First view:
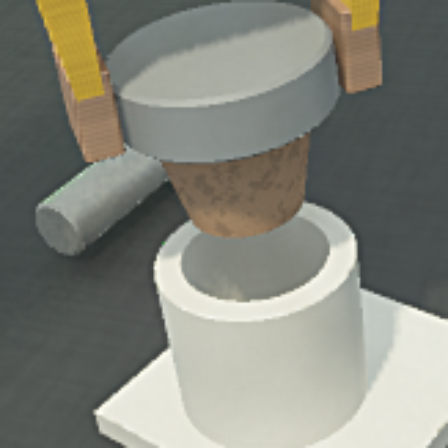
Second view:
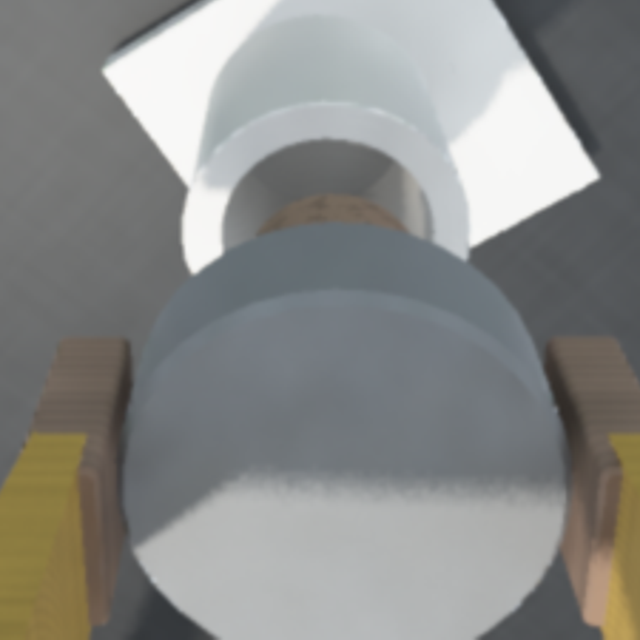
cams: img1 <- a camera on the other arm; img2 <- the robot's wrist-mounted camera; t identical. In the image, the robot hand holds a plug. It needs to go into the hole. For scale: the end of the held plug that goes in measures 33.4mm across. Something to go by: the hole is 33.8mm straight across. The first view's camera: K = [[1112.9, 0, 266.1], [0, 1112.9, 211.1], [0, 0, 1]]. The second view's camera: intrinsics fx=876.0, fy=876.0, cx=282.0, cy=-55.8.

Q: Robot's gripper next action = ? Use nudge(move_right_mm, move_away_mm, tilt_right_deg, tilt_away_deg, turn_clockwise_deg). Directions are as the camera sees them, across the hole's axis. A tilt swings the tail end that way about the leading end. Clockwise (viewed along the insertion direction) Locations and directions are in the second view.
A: nudge(-0.5, 1.8, 1, 2, 0)
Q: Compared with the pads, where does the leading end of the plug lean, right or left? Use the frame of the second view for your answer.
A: right
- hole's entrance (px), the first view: x=254, y=254
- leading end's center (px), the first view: x=246, y=204
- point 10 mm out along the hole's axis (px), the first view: x=249, y=217
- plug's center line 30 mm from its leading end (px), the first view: x=222, y=82
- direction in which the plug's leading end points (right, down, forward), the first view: [0.15, 0.83, 0.54]
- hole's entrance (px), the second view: x=327, y=235
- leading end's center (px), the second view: x=333, y=274
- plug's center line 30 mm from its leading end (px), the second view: x=339, y=436
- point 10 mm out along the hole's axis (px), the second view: x=330, y=275
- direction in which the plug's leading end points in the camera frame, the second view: [0.03, -0.23, 0.97]
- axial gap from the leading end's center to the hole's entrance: 12.3 mm
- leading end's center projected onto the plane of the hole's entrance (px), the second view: x=329, y=225
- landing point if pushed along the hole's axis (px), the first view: x=253, y=249
